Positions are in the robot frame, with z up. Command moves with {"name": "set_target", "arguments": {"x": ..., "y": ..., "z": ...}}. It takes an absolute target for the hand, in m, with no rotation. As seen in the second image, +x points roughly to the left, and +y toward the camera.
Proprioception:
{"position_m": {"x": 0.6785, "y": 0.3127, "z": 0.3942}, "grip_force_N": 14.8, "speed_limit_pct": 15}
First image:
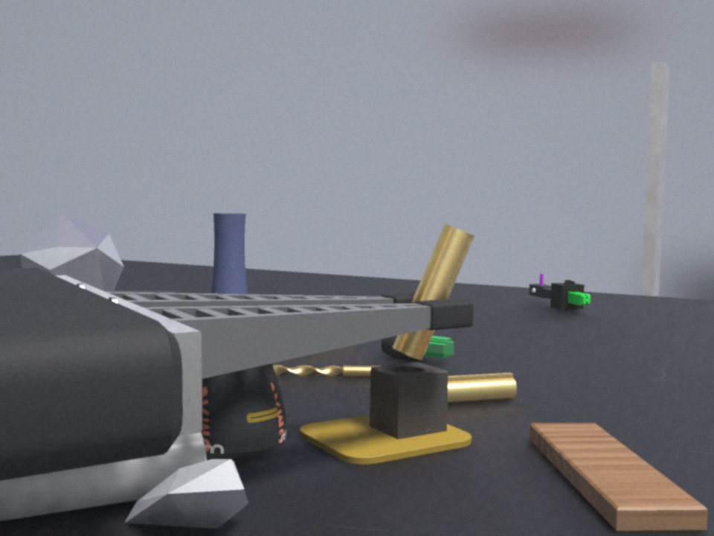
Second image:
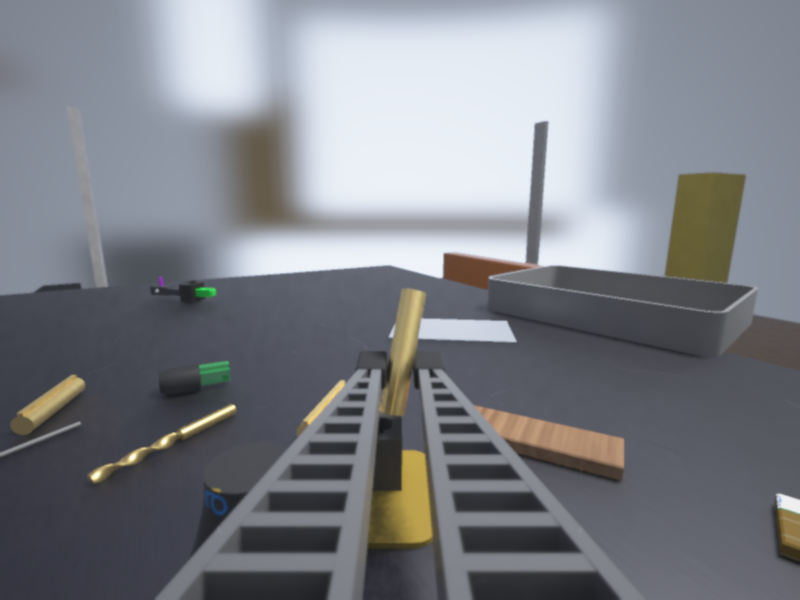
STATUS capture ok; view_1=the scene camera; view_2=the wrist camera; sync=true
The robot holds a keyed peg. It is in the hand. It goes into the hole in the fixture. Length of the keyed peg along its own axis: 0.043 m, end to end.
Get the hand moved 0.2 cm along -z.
{"name": "set_target", "arguments": {"x": 0.6785, "y": 0.3127, "z": 0.3922}}
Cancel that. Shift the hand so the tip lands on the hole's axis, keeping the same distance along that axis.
{"name": "set_target", "arguments": {"x": 0.6833, "y": 0.3093, "z": 0.3942}}
